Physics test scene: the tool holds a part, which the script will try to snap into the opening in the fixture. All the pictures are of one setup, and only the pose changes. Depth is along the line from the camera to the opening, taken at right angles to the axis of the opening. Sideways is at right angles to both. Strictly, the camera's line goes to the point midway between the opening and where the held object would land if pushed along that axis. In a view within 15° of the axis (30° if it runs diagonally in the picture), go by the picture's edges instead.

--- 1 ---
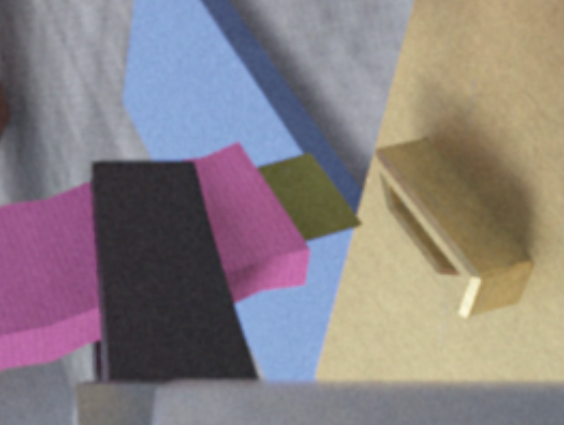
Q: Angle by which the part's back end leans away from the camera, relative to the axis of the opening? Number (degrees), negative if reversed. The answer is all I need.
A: 3

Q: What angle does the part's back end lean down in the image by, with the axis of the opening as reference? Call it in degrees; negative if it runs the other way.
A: 2

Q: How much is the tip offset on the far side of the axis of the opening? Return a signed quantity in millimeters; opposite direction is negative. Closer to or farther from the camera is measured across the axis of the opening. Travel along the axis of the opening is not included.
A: 3.0

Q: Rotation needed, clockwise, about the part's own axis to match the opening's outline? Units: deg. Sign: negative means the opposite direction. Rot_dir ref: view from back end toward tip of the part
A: 0

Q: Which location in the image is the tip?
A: [335, 191]

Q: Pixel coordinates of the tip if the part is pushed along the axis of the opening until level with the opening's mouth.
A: [377, 181]

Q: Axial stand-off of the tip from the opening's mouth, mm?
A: 3.8 mm

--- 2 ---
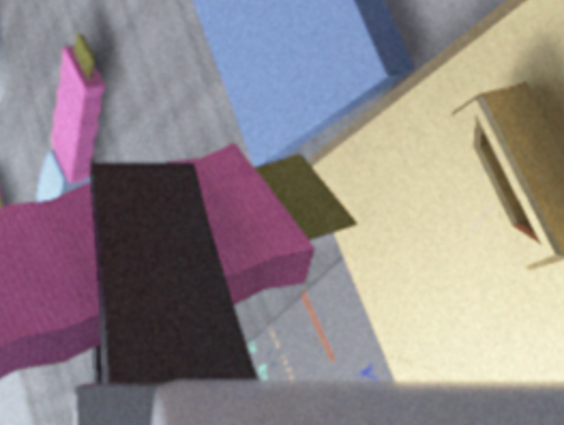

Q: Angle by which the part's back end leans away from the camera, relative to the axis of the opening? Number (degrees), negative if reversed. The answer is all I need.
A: -2

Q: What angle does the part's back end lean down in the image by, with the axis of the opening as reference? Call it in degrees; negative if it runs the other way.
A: 2

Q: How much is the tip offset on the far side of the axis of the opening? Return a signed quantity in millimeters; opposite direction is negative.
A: 5.0

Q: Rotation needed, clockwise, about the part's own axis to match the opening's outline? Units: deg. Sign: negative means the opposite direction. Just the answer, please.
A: 26

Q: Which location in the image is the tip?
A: [328, 192]

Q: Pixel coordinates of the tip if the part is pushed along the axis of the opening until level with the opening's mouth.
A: [450, 159]

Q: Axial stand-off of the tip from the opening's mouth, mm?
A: 11.6 mm

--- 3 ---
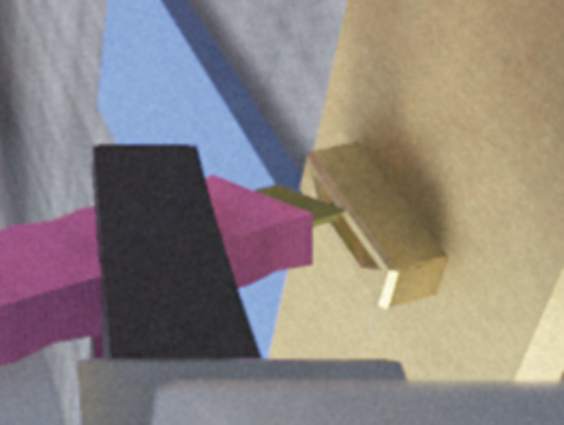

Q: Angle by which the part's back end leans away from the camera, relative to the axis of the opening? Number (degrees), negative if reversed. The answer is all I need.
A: -16

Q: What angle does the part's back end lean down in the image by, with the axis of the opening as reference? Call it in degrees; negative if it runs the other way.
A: 2

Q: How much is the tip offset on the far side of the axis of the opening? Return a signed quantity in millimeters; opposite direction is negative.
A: 1.6

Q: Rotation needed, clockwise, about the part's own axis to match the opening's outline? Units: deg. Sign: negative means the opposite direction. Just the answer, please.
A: 27

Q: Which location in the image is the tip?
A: [311, 202]

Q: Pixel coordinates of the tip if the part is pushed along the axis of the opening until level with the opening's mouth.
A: [323, 199]

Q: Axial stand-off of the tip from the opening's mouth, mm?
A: 1.2 mm
